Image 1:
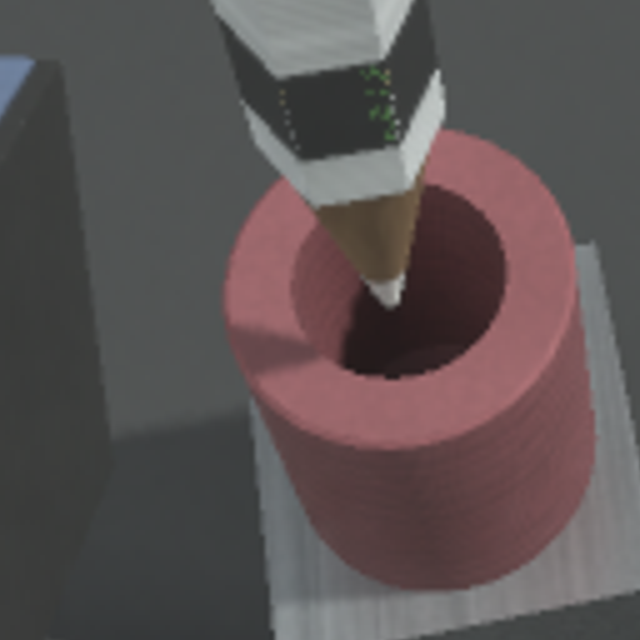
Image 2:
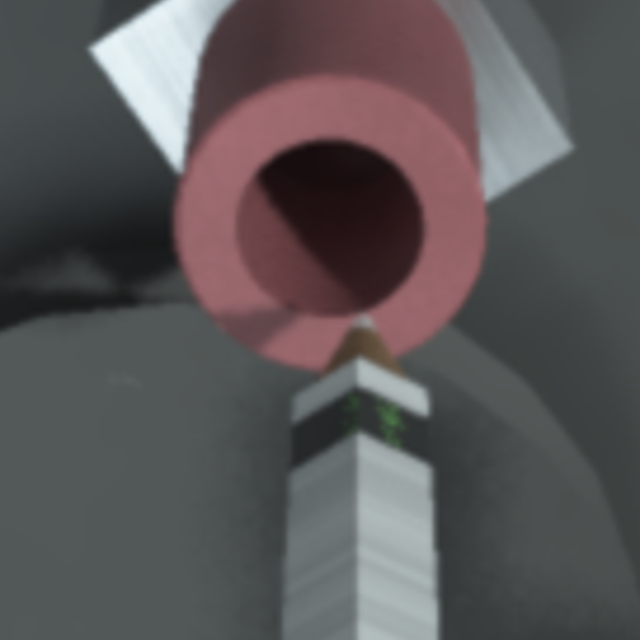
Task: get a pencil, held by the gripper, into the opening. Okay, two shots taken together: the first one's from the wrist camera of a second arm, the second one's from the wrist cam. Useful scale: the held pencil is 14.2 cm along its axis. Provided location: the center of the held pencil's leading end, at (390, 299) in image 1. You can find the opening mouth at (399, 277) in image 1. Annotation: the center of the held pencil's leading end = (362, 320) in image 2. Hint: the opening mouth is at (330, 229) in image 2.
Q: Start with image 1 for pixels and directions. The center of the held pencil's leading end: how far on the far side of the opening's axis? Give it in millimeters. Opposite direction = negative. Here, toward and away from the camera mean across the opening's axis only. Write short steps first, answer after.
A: Image 1: leading end at (390, 299), opening at (399, 277)
Image 2: leading end at (362, 320), opening at (330, 229)
Let g be the gap along the axis, d the offset away from image 1's camera, and s the offset to the right in image 1
s ≈ -0.8 mm
In image 1 it looks -1.1 mm out along the axis: 0.44 g + 0.9 d + 0.01 s = -1.1
In image 2 it looks 6.1 mm out along the axis: 0.36 g - 0.7 d - 0.62 s = 6.1
Solving: g = 6.8 mm, d = -4.5 mm
So: -4.5
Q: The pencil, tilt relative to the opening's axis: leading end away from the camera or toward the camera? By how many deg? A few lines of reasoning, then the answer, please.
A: If it were straight, the pencil would be seen about 26° from end-on
It's seen about 27° from end-on
Its rear end leans 27 - 26 = 1° away from the camera, so its leading end points toward the camera
So: 1° toward
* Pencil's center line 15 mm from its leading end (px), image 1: (361, 170)
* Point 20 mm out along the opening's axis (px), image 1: (355, 119)
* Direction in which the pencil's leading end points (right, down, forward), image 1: [-0.01, 0.57, 0.82]
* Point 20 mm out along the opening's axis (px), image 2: (326, 342)
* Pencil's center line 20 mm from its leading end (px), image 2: (362, 433)
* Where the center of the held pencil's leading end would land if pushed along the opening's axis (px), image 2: (362, 283)
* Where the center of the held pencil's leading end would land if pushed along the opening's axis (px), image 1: (404, 346)
